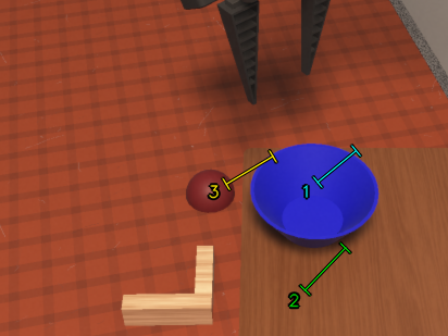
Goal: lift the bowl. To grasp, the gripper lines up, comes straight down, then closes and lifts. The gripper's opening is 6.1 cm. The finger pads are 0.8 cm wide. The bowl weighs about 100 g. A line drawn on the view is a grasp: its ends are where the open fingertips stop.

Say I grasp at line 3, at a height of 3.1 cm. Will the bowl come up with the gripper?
No
